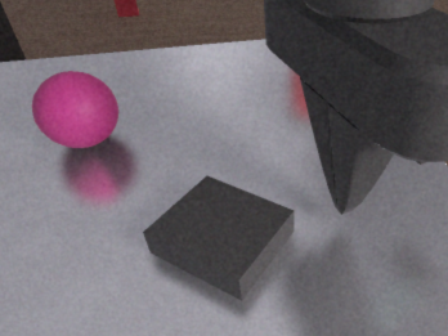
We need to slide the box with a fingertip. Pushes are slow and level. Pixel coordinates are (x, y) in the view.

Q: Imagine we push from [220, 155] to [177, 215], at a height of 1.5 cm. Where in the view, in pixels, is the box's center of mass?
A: [222, 231]

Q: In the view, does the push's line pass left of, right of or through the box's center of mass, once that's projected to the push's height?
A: Left of it

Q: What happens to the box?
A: It slides, and turns counterclockwise by about 30° (seen from above).
